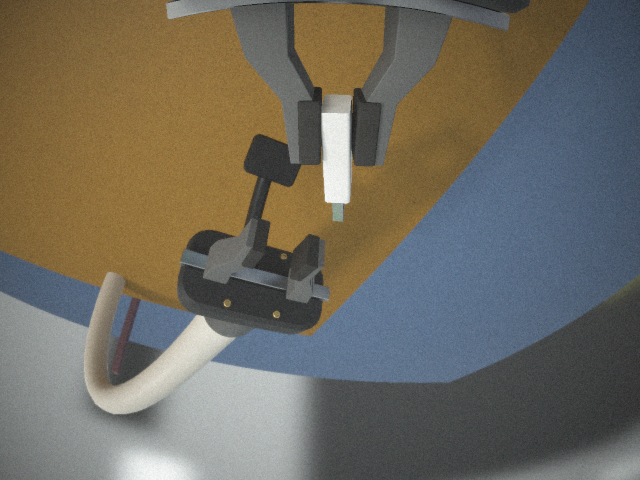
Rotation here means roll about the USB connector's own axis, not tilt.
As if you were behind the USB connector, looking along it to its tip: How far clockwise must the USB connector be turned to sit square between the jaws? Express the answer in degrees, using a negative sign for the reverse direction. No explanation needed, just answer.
-6
